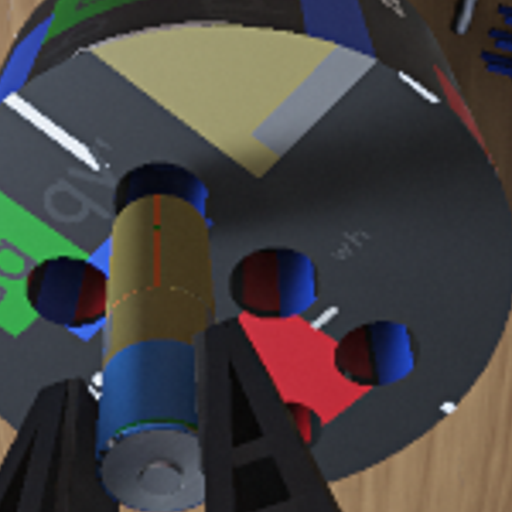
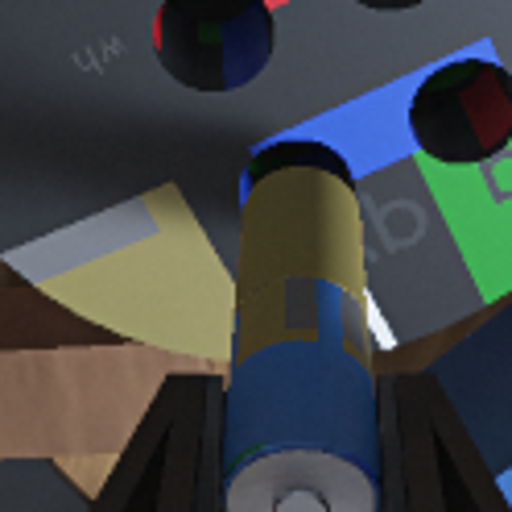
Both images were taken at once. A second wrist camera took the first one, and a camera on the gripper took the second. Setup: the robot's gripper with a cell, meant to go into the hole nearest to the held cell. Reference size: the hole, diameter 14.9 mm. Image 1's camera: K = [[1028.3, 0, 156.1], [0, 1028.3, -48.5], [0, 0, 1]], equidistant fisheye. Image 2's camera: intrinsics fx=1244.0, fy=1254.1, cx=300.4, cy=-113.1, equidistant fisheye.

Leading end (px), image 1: (160, 235)
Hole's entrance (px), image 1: (160, 203)
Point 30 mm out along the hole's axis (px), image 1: (145, 324)
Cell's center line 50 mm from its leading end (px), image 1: (161, 472)
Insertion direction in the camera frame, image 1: [0.07, -0.31, 0.95]
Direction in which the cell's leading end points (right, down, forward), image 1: [0.00, -0.27, 0.96]
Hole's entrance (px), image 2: (296, 190)
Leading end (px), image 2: (300, 216)
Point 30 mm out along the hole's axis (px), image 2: (318, 327)
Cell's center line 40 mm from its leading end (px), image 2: (300, 431)
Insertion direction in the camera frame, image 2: [-0.08, -0.27, 0.96]
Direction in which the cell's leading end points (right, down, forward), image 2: [0.00, -0.27, 0.96]
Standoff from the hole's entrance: 0.79 cm
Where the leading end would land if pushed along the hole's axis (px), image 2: (295, 185)
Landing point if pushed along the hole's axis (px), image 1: (163, 207)
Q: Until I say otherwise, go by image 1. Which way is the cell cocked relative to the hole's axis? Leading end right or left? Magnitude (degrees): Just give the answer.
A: Left, 3.8°
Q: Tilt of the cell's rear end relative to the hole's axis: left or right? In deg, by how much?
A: Right, 3.8°
